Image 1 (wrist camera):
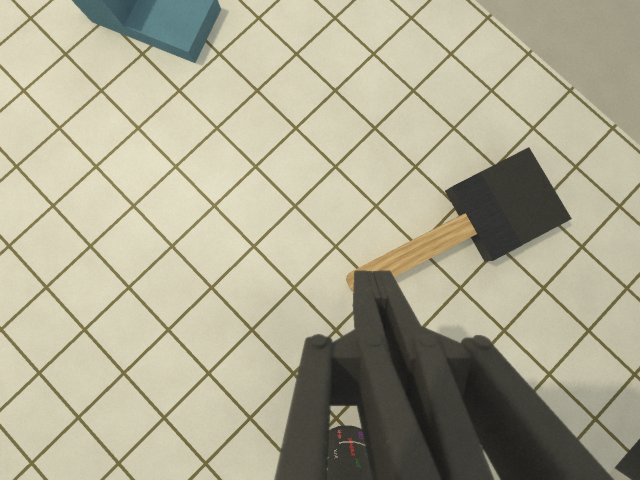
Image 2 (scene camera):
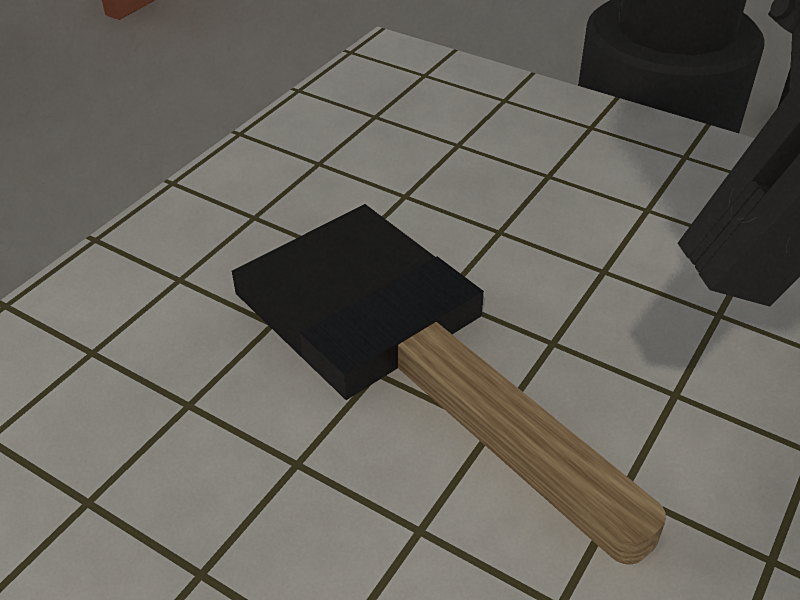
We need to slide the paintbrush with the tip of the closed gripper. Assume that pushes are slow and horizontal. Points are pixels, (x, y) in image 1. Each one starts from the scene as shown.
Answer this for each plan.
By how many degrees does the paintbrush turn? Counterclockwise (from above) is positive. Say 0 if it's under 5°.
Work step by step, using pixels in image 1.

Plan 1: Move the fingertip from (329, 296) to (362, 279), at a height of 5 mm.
Center of mass: (474, 221)
The line of the push goes through the center of mass.
That leaves almost no lever to turn it.
Answer: 0

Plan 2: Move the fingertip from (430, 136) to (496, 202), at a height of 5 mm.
Center of mass: (474, 221)
Looking along the push, its line passes 25 mm left of the center of mass.
Pushing on the left turns it clockwise.
Answer: -24

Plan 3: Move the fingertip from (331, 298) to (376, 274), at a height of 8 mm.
Center of mass: (474, 221)
The line of the push goes through the center of mass.
That leaves almost no lever to turn it.
Answer: 0

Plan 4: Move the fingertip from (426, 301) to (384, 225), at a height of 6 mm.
Center of mass: (474, 221)
Looking along the push, its line passes 64 mm left of the center of mass.
Pushing on the left turns it clockwise.
Answer: -26

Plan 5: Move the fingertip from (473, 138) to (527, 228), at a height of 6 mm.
Center of mass: (474, 221)
Looking along the push, its line passes 35 mm left of the center of mass.
Pushing on the left turns it clockwise.
Answer: -37
